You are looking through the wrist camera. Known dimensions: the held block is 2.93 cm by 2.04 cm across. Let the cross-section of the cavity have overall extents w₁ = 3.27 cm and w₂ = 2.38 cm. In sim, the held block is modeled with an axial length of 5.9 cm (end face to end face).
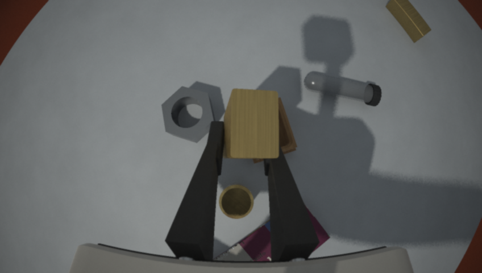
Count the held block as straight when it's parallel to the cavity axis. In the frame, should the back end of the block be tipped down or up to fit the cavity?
up
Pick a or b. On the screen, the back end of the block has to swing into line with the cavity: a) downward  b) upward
b
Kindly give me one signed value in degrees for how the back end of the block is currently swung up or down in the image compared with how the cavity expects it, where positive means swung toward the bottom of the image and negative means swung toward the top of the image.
+2°
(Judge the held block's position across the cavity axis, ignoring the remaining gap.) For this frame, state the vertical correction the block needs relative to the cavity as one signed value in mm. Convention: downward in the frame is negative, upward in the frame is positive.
+9 mm
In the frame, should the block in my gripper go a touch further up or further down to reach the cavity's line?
up
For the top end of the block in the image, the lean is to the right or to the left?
right
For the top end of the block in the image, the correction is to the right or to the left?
left
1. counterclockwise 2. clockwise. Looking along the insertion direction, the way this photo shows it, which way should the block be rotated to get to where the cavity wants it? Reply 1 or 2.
1
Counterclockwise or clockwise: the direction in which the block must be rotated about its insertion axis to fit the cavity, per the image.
counterclockwise
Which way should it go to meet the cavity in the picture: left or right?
Right
